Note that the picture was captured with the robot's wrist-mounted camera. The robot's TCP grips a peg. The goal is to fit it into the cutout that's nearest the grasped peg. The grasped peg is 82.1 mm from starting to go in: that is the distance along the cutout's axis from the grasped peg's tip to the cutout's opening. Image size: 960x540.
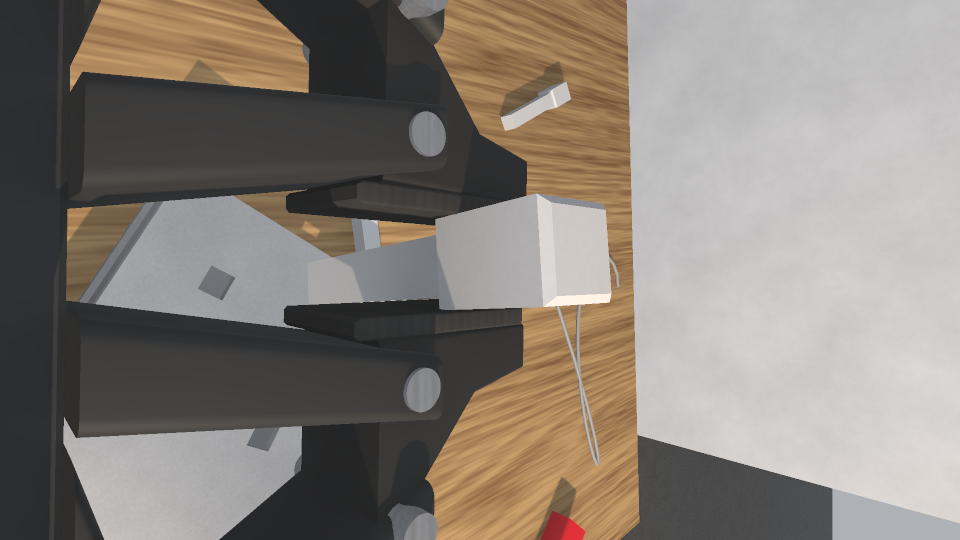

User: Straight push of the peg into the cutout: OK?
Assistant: Not yet. Tilt the peg's back end 5° down in the image and 4° away from the camera, pivoting on its tip. Turn it 28° clockwise, as seen from its back end. Shift the peg 3 mm down in the image and 7 mm away from the camera. Then guide it straight in.
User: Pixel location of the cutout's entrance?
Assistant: [216, 283]
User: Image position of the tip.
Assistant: [328, 283]
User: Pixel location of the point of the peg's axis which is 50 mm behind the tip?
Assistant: [513, 259]
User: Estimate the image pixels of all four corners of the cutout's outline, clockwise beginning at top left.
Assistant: [211, 265], [235, 277], [222, 300], [197, 288]
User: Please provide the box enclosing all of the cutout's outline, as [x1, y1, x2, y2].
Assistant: [197, 265, 235, 300]
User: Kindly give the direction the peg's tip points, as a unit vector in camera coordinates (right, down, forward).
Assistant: [-0.66, 0.09, 0.75]
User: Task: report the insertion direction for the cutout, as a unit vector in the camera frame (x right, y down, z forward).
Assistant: [-0.70, -0.02, 0.71]
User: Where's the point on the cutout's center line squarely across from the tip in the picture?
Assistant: [356, 300]
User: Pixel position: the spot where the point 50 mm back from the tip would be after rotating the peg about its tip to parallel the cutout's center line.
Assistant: [530, 301]
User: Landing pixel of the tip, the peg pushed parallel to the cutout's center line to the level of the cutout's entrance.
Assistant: [195, 272]
